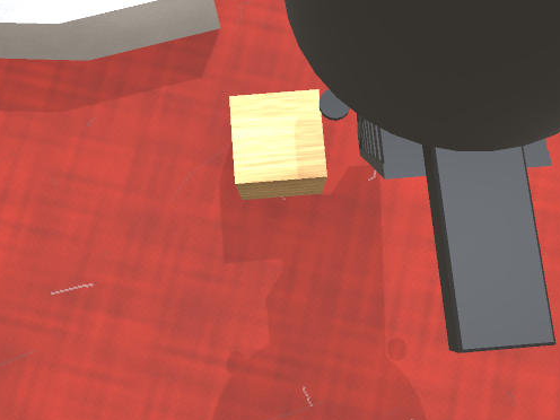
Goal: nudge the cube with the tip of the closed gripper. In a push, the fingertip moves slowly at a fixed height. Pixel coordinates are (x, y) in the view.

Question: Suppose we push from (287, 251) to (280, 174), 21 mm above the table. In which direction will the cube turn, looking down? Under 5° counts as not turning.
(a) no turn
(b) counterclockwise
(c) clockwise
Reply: a
